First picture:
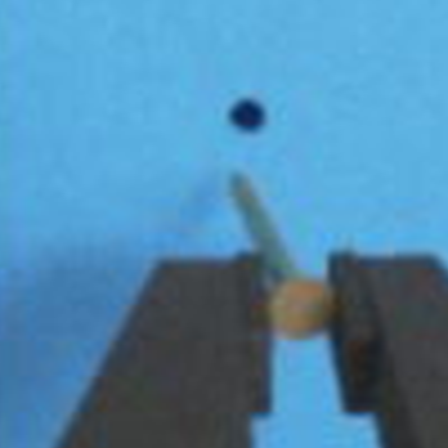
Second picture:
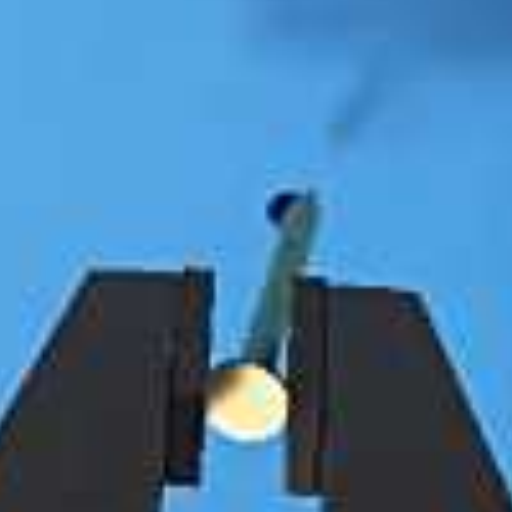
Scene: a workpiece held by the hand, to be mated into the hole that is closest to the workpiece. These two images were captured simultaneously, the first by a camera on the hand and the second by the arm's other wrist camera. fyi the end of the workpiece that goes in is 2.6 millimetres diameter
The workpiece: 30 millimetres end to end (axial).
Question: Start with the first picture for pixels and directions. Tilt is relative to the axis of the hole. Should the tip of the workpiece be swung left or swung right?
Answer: It should be swung right.
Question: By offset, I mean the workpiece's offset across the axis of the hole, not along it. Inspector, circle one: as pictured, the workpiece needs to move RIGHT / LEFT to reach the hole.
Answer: Right
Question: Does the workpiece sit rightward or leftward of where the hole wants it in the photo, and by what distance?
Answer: Leftward, 2.1 mm
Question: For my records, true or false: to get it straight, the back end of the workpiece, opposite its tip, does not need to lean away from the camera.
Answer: True
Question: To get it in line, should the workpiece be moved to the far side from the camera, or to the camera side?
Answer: To the camera side, 4.2 mm.
